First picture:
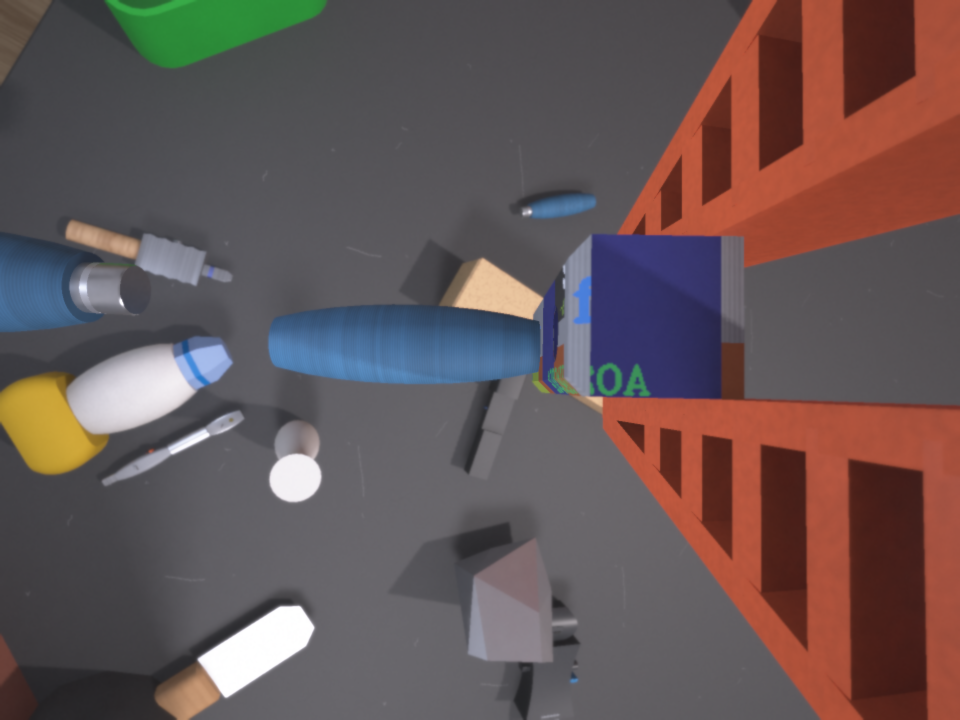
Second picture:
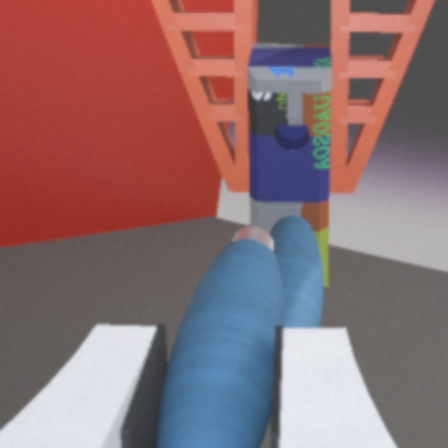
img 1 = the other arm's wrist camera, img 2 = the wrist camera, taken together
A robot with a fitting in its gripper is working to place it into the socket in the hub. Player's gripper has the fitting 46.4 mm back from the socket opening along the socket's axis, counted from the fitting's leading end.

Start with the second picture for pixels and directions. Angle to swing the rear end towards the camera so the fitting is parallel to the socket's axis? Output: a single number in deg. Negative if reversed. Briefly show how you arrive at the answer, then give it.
If it were straight, the fitting would be seen about 30° from end-on
It's seen about 32° from end-on
Its rear end leans 32 - 30 = 2° further from the camera, so its tip points nearer to the camera
Final answer: 2
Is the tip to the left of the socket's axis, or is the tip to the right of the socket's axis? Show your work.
Tip at [253, 243], socket at [292, 134]
Gap along the axis ≈ 46.4 mm
Pushed straight in, it lands at [272, 116]
Its miss has a component of 22.1 px to the left
Scale that way ≈ 5.52 px/mm
Offset = 22.1 / 5.52 = 4.0 mm
Final answer: Left
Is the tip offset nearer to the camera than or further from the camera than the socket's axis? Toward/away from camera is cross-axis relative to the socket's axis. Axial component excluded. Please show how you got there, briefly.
The second picture: tip at [253, 243], socket at [292, 134]
The first picture: tip at [136, 290], socket at [554, 333]
Let g be the gap along the axis, d the offset away from the second picture's camera, and s the offset to the right in the second picture
s ≈ -4.0 mm
In the second picture it looks 15.0 mm out along the axis: 0.39 g + 0.92 d + 0.03 s = 15.0
In the first picture it looks 45.7 mm out along the axis: 0.99 g + 0.12 d = 45.7
Solving: g = 46.6 mm, d = -3.3 mm
Final answer: Nearer
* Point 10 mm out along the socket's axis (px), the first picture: [467, 332]
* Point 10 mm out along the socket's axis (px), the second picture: [290, 157]
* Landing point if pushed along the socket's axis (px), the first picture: [559, 297]
